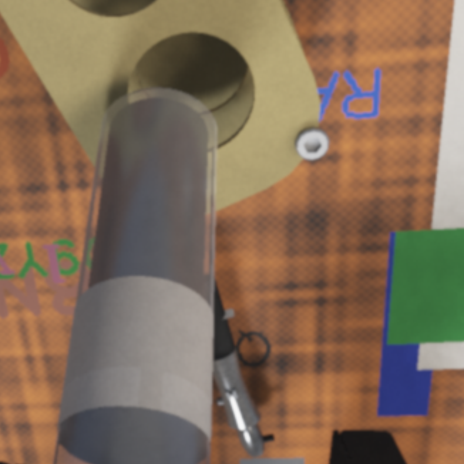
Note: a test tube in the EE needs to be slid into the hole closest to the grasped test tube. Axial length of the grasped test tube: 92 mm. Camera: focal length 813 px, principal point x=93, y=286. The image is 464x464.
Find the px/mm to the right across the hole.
5.0
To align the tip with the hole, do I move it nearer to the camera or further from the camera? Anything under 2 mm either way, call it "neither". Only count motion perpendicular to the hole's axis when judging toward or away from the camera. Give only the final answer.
Nearer
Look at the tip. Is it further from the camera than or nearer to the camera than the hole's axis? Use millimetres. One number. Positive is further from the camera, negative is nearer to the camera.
+6
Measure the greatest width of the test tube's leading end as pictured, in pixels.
104 px
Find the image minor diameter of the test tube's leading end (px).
77 px
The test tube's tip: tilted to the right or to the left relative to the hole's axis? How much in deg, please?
0°
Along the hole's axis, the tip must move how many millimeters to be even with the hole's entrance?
4 mm
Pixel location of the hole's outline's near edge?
x=195, y=32
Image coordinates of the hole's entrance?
x=190, y=96
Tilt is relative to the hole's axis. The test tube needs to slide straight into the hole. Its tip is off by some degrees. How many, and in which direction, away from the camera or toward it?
22 degrees, toward the camera.
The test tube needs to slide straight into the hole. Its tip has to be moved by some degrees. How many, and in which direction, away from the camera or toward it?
22 degrees, away from the camera.
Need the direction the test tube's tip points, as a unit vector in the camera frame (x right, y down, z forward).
[0.10, -0.81, 0.58]
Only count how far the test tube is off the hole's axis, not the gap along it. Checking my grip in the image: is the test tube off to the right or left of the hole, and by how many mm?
Left, 6 mm
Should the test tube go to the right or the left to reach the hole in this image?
The right
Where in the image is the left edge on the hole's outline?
x=127, y=93
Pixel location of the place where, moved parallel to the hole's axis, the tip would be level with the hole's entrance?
x=159, y=122
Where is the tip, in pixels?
x=158, y=129
